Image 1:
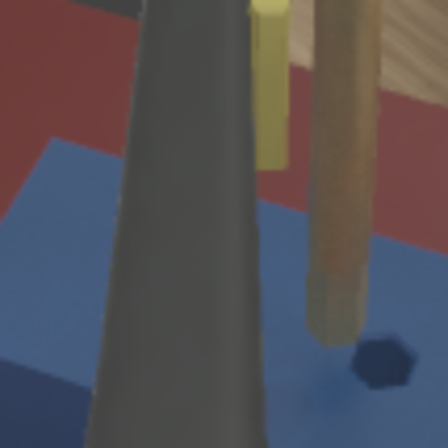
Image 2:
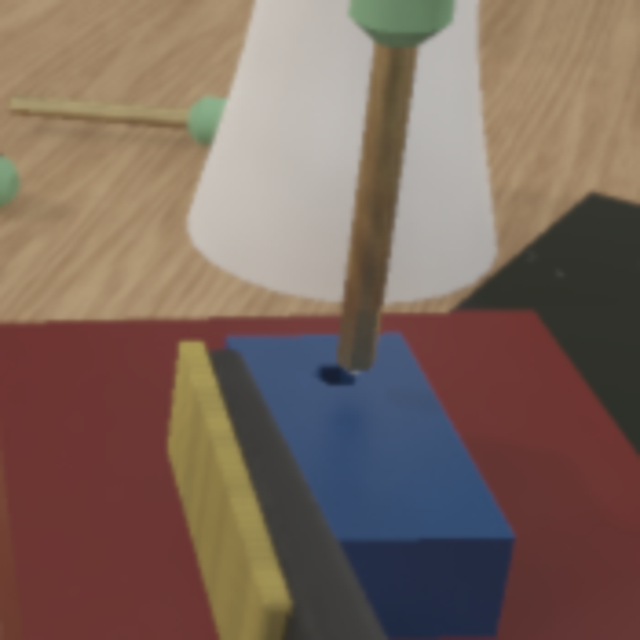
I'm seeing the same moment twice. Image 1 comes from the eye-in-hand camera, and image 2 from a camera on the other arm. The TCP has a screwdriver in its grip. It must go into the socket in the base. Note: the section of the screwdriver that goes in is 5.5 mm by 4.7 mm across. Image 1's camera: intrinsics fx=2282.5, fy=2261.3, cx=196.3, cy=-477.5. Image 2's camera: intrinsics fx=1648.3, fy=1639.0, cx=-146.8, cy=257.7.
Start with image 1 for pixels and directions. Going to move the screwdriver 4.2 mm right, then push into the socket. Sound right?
Yes. It's already straight, so go ahead.
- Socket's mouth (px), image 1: [381, 360]
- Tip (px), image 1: [335, 326]
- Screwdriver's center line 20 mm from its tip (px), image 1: [342, 166]
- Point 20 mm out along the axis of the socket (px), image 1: [390, 203]
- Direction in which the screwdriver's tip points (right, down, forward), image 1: [0.00, 0.85, 0.52]
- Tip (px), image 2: [355, 363]
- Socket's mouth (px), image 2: [335, 373]
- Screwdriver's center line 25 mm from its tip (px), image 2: [376, 201]
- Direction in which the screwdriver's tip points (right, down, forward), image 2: [0.03, 0.89, 0.46]
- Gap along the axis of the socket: 4.1 mm
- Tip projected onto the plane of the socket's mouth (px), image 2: [351, 388]
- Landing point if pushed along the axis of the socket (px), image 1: [334, 357]
